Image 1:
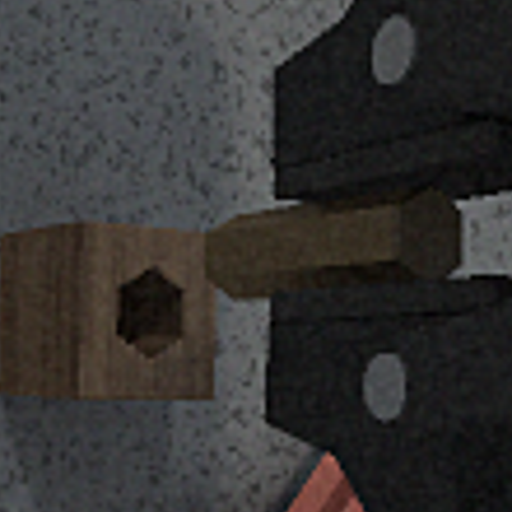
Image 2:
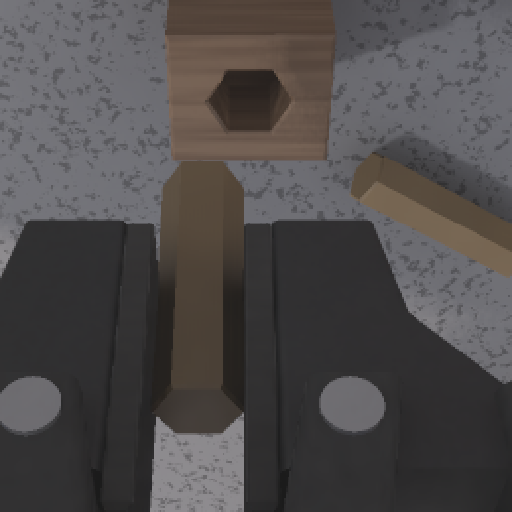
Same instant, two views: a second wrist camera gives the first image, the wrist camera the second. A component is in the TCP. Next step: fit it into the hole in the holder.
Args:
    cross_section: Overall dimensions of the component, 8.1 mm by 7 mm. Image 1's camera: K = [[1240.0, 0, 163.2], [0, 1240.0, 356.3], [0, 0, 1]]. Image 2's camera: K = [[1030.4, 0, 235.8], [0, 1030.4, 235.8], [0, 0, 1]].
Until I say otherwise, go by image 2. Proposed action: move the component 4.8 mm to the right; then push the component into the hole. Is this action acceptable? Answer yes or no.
No. Tilt the component's tail end 3.9° toward the viewer, pivoting on its leading end. Then make that move, and slide it straight in.
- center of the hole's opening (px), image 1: (153, 313)
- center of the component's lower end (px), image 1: (234, 258)
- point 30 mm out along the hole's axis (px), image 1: (348, 305)
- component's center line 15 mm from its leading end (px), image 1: (332, 247)
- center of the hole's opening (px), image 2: (250, 102)
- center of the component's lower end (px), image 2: (203, 185)
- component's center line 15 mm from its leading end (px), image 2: (200, 299)
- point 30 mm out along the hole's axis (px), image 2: (254, 296)
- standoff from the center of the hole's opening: 14.2 mm
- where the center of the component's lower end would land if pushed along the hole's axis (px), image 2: (206, 104)
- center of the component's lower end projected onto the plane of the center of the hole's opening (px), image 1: (152, 266)
